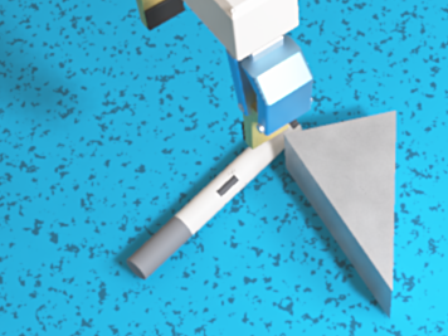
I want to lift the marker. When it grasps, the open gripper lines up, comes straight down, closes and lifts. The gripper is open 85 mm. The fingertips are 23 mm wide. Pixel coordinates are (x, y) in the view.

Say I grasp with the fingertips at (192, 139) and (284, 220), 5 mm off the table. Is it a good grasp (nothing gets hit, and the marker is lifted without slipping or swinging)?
Yes.
